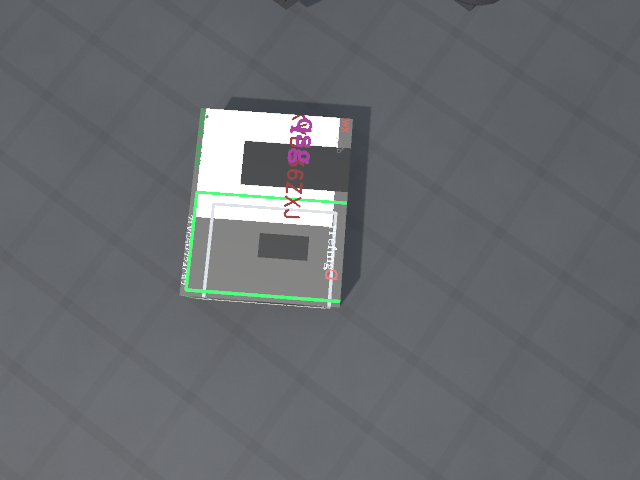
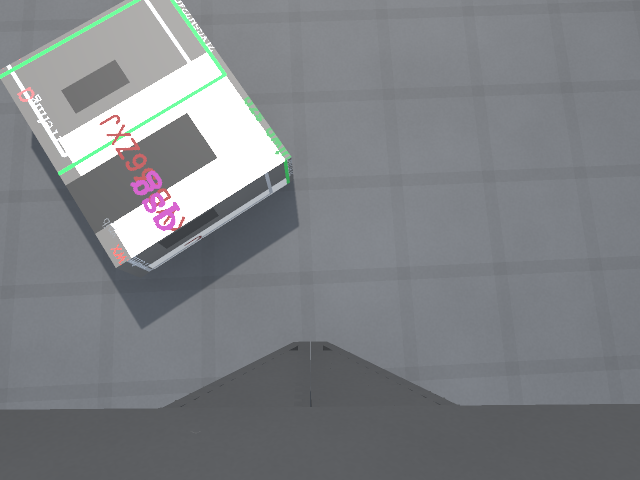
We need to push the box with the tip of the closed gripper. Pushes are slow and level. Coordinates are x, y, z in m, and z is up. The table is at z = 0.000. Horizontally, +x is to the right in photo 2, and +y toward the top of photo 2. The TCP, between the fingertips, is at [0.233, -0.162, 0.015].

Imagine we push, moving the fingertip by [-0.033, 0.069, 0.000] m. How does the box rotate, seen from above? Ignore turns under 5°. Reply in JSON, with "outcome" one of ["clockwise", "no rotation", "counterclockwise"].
{"outcome": "counterclockwise"}

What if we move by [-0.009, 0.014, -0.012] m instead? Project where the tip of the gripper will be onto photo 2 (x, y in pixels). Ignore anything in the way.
[279, 319]
